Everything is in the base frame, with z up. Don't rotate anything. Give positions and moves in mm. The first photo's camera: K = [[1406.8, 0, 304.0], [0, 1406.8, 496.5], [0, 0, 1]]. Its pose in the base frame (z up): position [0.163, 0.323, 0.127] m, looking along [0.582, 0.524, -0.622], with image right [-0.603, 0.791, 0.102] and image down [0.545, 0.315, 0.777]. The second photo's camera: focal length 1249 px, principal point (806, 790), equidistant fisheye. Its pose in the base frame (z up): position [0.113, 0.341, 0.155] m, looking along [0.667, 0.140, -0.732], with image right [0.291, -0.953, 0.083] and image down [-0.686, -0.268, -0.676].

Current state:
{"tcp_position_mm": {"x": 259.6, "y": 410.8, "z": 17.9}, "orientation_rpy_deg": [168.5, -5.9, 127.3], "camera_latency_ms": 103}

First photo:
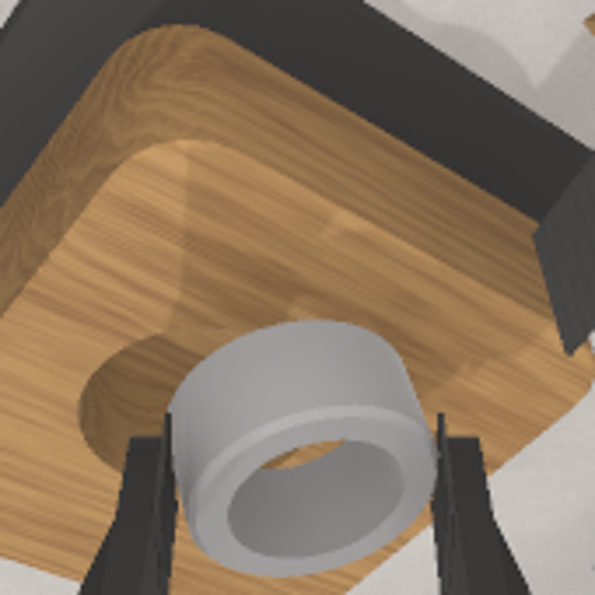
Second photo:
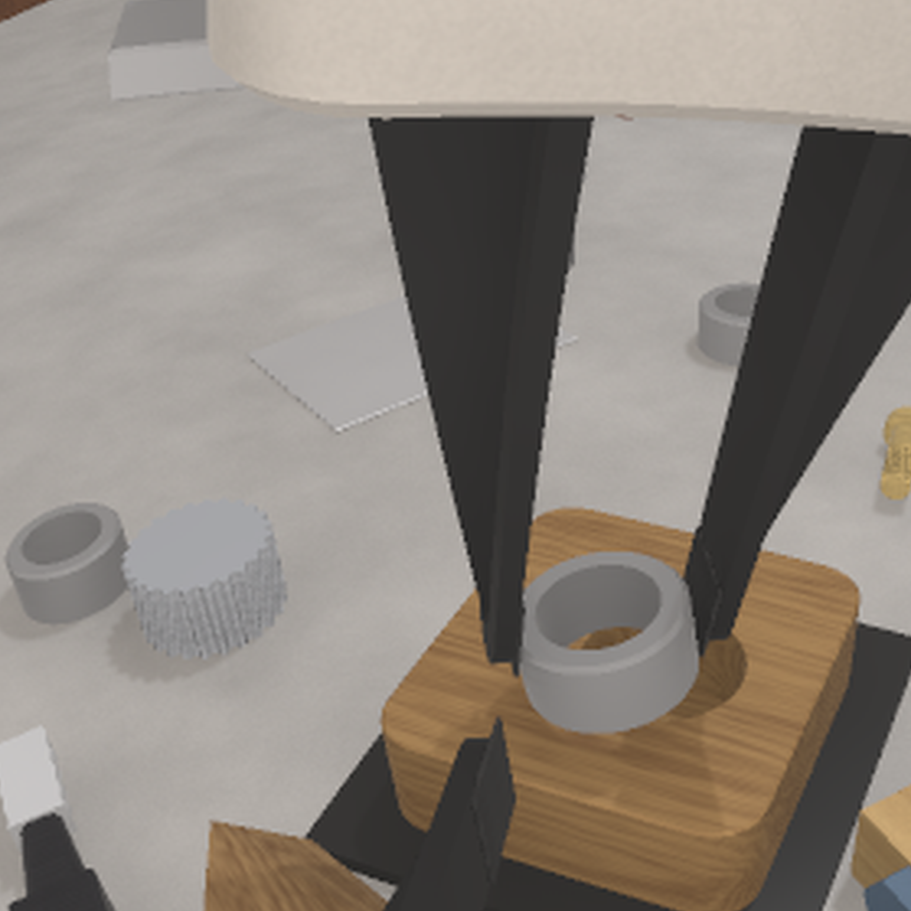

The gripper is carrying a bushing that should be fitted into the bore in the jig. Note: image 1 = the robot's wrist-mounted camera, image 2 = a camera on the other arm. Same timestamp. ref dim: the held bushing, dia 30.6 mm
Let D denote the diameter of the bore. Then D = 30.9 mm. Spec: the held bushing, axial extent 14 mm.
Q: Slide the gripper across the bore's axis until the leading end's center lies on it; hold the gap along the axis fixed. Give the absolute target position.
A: {"x": 271.2, "y": 406.0, "z": 17.9}
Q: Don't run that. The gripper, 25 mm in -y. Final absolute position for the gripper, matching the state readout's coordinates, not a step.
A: {"x": 259.6, "y": 385.8, "z": 17.9}
